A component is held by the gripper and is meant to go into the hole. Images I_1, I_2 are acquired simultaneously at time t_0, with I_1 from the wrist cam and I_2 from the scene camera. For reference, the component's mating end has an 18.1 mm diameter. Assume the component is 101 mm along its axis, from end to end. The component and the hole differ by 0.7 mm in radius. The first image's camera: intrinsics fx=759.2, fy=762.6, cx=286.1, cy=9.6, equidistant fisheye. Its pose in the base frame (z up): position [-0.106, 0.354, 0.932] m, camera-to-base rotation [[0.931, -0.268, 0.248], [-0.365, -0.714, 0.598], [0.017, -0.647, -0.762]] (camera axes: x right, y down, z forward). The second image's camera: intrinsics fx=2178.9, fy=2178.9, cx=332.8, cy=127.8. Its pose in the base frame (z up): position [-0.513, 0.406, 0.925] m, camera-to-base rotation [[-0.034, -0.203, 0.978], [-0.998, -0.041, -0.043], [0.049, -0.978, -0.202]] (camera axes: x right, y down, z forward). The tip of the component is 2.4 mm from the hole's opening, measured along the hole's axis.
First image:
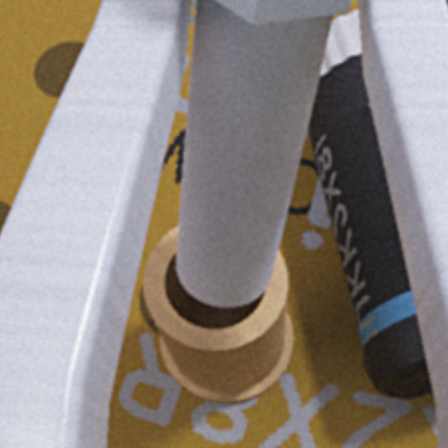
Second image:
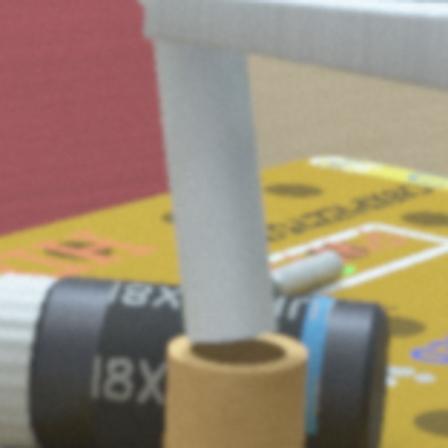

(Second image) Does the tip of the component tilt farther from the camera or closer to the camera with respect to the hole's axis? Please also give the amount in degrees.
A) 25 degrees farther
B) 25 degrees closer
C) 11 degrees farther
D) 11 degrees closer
D

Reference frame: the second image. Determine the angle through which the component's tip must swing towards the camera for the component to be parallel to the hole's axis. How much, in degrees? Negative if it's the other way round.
-11

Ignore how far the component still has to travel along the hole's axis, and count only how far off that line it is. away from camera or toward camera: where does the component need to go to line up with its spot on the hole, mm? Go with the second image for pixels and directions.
toward camera, 2.5 mm

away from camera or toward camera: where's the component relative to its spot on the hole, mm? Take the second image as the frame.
away from camera, 2.5 mm

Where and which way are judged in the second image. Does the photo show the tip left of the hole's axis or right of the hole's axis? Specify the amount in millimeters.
left, 1.4 mm

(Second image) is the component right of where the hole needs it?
no

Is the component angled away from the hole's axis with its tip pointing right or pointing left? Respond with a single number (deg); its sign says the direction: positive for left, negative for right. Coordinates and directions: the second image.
-9
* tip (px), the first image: (224, 266)
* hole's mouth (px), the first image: (215, 280)
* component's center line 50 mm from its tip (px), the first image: (255, 70)
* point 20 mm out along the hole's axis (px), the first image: (207, 240)
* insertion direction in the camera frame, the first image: [-0.02, 0.65, 0.76]
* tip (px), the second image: (232, 335)
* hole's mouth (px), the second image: (238, 350)
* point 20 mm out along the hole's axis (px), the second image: (242, 253)
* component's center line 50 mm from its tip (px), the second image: (204, 86)
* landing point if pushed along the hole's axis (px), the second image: (231, 346)
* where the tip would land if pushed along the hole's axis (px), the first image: (225, 270)
